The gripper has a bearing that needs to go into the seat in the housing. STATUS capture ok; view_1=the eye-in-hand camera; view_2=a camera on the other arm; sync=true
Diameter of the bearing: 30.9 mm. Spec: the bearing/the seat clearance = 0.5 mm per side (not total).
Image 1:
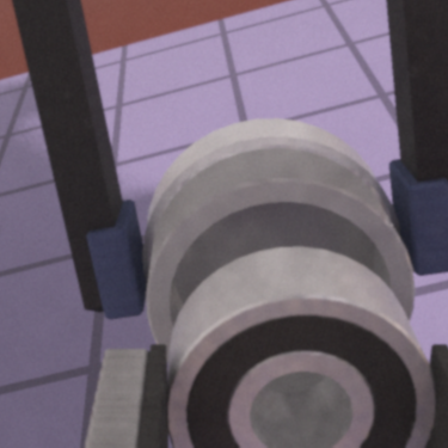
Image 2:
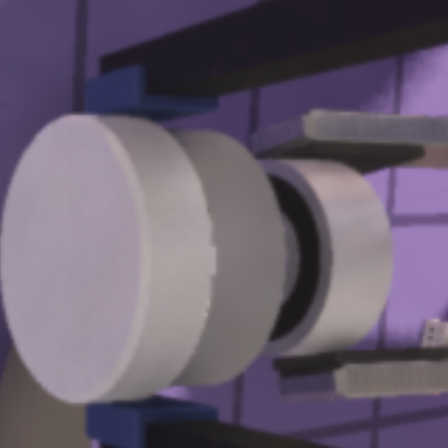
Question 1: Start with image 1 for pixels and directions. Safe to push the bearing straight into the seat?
Yes. It's lined up and straight, so guide it straight in.
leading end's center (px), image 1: (289, 354)
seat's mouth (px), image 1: (280, 304)
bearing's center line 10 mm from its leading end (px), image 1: (299, 405)
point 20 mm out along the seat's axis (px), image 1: (297, 393)
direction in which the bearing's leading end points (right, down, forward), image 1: [0.00, -0.34, 0.94]
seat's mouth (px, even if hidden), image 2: (200, 258)
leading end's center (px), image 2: (261, 257)
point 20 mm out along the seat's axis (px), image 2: (305, 257)
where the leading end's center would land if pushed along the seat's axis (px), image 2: (198, 258)
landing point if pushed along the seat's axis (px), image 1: (280, 306)
